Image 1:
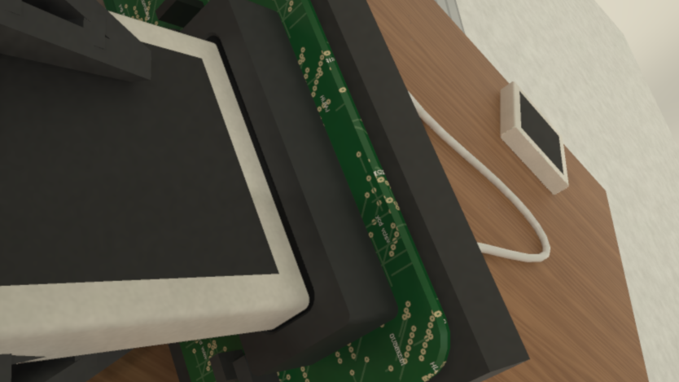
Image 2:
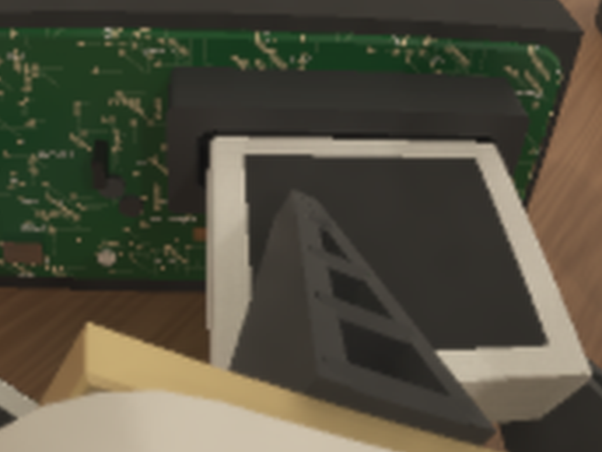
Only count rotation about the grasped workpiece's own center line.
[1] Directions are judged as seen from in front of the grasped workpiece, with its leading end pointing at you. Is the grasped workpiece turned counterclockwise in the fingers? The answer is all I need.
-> no

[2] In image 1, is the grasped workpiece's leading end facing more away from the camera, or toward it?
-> away
